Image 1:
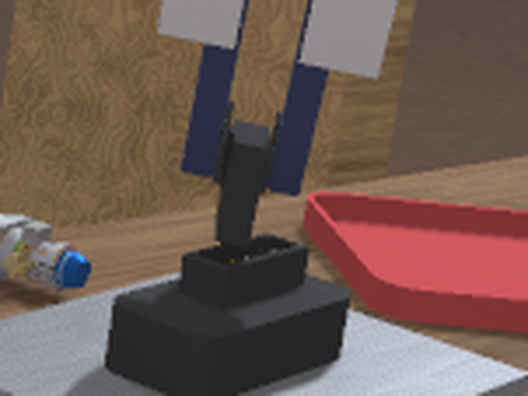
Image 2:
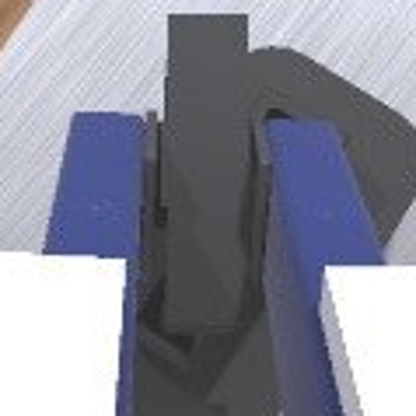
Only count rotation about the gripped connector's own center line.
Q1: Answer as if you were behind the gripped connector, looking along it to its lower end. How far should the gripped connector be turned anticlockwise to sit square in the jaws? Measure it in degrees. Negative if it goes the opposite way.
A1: -2

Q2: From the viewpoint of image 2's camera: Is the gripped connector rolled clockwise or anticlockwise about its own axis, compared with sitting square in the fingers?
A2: anticlockwise

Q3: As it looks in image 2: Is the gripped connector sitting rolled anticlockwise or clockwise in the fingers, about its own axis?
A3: anticlockwise
